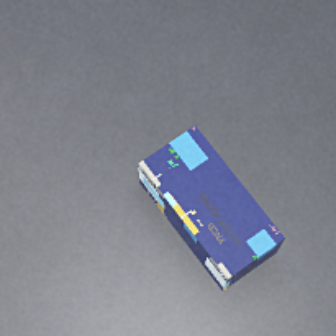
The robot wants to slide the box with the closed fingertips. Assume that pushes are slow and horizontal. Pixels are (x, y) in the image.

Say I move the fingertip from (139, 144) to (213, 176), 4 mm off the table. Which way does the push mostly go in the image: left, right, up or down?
right

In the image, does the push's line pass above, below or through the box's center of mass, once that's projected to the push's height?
Above it

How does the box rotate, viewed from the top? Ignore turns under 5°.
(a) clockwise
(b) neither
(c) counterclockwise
a
